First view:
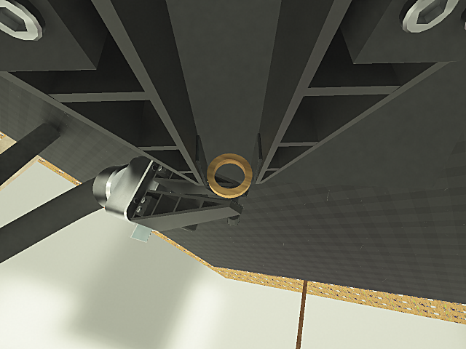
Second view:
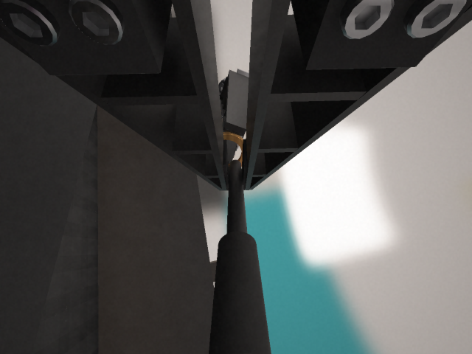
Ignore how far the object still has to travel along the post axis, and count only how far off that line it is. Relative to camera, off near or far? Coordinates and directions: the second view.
Near

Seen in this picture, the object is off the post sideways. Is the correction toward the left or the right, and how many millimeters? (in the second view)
Toward the right, 4.7 mm
